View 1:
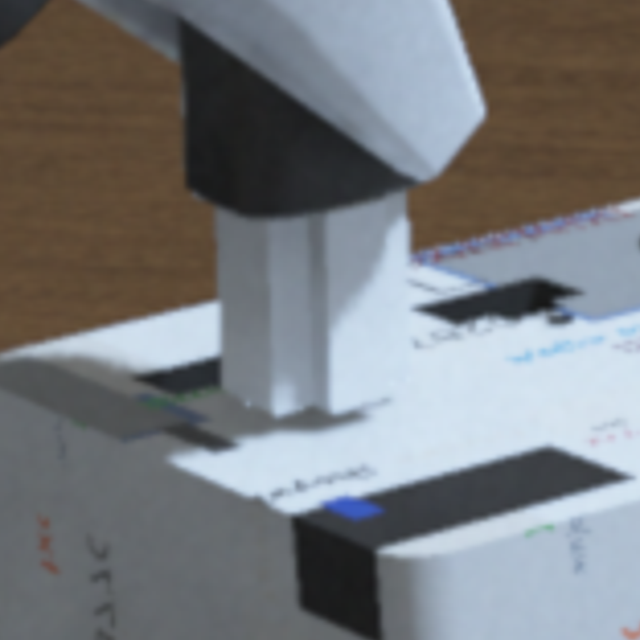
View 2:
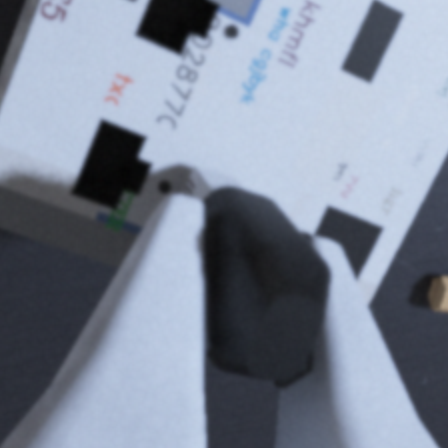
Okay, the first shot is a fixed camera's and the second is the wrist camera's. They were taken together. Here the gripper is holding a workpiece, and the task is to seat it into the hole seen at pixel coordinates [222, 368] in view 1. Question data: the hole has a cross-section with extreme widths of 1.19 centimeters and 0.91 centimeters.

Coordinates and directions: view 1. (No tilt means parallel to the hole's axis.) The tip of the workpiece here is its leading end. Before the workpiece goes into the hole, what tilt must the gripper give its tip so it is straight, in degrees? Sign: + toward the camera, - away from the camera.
+4.5°
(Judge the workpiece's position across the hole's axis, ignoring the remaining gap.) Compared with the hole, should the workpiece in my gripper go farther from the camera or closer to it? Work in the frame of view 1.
It should go farther from the camera.
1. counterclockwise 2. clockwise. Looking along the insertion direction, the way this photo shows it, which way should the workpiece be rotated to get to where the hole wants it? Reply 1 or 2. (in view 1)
2
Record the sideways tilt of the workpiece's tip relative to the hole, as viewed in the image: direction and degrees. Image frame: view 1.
Left, 2.6°
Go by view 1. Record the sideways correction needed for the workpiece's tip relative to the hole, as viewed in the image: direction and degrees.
Right, 2.6°
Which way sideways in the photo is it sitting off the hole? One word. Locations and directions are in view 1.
right
